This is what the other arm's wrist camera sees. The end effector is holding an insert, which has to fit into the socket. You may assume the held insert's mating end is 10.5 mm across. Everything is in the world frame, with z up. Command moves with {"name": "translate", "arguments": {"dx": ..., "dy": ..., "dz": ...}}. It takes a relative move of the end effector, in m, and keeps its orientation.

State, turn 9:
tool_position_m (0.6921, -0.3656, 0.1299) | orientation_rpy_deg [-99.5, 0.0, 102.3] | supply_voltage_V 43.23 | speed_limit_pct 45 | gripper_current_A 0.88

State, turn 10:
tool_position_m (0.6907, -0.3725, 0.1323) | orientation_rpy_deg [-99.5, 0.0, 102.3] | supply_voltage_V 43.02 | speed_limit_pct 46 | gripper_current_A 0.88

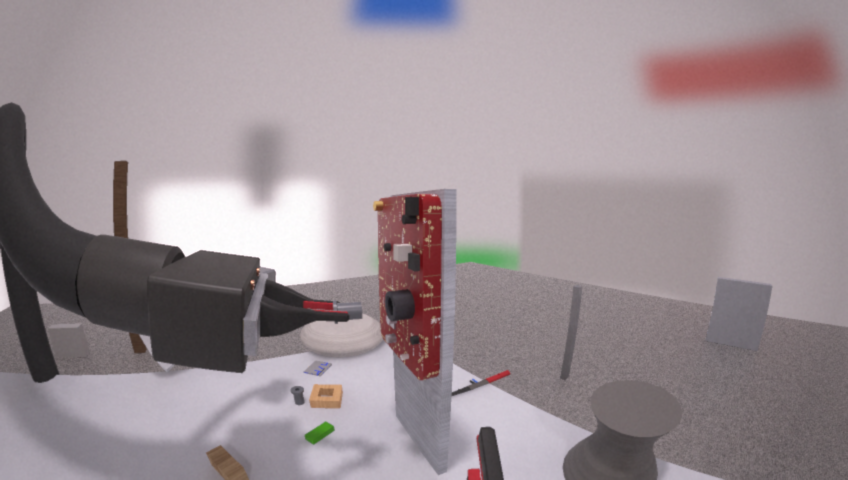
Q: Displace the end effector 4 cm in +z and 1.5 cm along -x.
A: {"name": "translate", "arguments": {"dx": -0.0150, "dy": 0.0000, "dz": 0.0400}}
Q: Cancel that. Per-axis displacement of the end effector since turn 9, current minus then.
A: (-0.0014, -0.0069, 0.0024)
